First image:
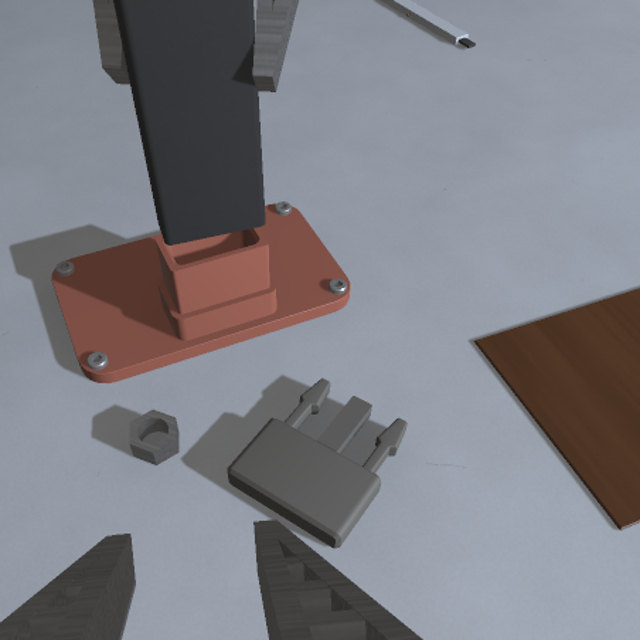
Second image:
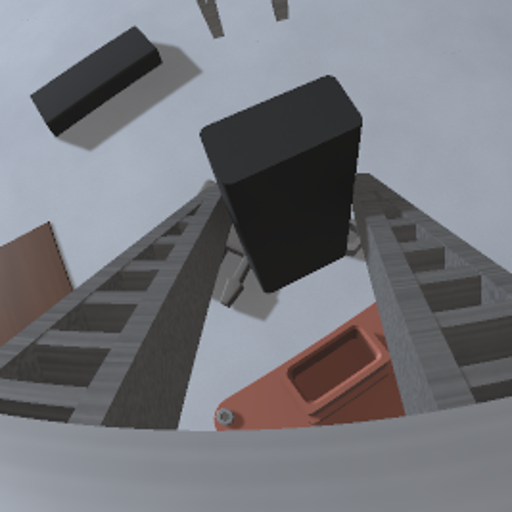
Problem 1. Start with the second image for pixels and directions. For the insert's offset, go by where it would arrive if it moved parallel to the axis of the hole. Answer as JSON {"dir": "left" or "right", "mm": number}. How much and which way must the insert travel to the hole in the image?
{"dir": "right", "mm": 9.7}

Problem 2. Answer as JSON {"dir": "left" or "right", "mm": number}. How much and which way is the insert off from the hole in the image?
{"dir": "left", "mm": 9.7}

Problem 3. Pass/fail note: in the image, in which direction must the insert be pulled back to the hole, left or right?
Right

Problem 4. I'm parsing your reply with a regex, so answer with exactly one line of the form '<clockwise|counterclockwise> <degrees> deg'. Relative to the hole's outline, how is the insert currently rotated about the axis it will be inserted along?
clockwise 6.2 deg

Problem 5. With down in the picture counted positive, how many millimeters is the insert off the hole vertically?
-24.3 mm

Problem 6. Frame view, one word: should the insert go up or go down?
down

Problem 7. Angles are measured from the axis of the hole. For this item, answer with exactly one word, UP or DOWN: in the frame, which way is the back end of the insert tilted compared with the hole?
DOWN

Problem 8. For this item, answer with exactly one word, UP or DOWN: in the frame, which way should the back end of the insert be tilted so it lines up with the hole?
UP

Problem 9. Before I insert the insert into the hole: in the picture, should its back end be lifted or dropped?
Lifted

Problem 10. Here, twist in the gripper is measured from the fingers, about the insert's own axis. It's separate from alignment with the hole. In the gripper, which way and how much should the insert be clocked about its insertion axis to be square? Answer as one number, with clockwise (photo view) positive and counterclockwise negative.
23.4°

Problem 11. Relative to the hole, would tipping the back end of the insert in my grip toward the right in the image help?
No
